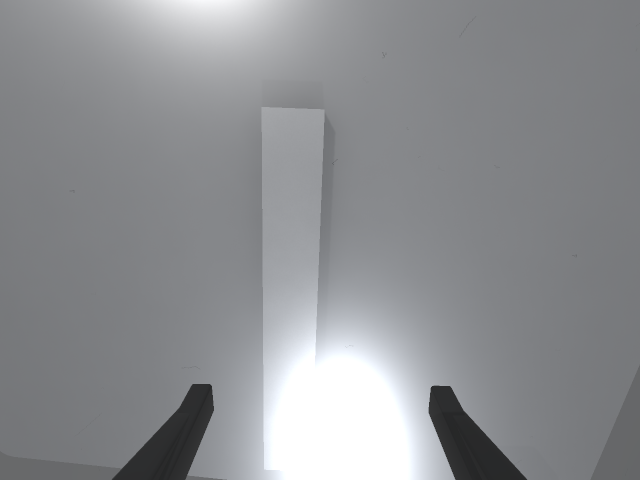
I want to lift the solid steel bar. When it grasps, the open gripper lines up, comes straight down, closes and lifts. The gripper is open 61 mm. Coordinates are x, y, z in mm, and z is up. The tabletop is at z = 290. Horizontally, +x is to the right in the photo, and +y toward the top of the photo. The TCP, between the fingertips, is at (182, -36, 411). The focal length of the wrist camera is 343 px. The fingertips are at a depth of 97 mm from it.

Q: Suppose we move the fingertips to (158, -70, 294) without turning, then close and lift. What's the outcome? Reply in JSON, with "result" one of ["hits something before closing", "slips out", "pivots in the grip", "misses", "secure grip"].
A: {"result": "secure grip"}

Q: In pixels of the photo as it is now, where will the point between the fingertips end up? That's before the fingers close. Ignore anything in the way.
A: (283, 313)

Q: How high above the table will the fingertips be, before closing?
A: 4 mm

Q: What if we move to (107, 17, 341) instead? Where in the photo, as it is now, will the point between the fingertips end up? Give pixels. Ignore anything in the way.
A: (151, 183)

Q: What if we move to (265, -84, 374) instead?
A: (517, 431)

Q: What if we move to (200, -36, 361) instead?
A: (363, 314)

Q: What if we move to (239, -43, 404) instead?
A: (504, 401)

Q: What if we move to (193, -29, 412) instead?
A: (358, 378)

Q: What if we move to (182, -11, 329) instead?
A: (321, 238)

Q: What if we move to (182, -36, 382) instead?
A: (321, 340)

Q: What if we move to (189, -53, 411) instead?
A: (344, 446)
